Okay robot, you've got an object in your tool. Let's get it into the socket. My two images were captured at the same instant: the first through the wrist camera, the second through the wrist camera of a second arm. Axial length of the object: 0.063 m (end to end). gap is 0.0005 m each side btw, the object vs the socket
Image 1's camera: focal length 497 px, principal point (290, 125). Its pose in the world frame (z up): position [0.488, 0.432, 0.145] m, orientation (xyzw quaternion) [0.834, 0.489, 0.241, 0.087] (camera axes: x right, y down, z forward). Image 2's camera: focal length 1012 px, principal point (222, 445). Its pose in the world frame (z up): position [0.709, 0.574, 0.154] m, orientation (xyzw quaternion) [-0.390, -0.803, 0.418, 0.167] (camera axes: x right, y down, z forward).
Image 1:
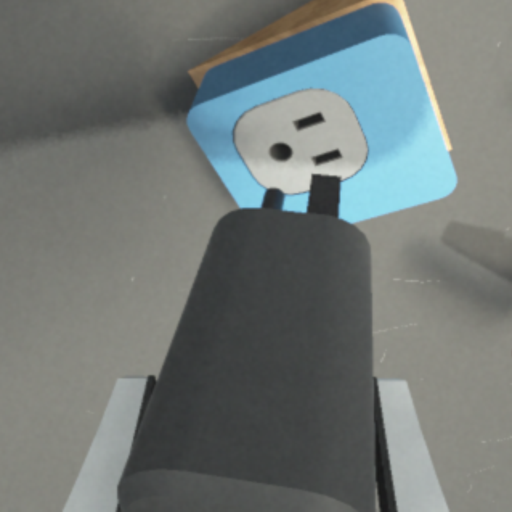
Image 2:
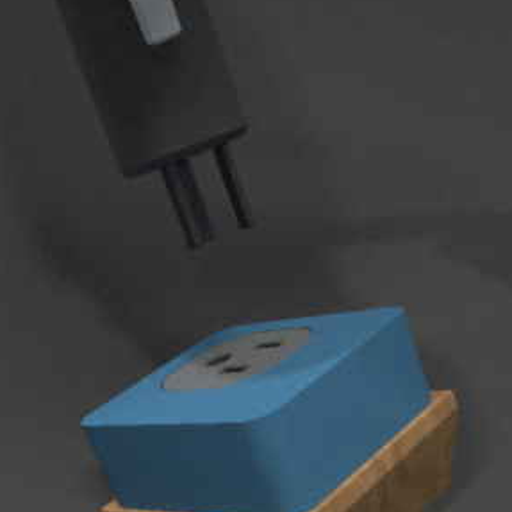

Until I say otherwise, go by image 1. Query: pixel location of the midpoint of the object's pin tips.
(301, 197)
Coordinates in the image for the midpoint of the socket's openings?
(300, 145)
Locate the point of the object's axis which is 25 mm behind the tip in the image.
(286, 286)
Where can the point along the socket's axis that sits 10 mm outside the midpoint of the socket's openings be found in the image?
(299, 168)
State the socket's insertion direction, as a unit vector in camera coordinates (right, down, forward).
[0.05, -0.55, 0.83]
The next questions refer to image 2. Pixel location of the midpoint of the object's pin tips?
(215, 239)
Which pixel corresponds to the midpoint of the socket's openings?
(235, 358)
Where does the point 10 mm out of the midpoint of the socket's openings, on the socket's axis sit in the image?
(220, 318)
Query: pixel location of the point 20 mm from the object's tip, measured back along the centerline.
(183, 151)
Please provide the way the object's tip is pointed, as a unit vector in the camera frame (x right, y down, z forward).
[0.34, 0.90, 0.25]
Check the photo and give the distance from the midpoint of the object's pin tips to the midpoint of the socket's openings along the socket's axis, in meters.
0.027 m
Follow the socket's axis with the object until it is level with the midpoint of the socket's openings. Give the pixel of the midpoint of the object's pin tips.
(257, 349)
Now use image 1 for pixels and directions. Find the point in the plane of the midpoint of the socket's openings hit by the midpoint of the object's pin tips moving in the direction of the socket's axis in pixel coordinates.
(304, 129)
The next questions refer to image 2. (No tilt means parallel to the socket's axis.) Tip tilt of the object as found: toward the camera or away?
As found, the tip is tilted 5.0° toward the camera.
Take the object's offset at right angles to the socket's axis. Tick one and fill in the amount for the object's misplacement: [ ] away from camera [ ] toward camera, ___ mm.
Away from camera, 1 mm
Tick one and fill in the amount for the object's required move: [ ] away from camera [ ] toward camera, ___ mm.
Toward camera, 1 mm
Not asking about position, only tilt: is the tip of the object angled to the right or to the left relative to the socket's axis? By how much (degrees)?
Left, 1.0°
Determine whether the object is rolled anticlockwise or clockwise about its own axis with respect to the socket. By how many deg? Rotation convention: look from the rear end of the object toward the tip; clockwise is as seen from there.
Clockwise, 25.6°
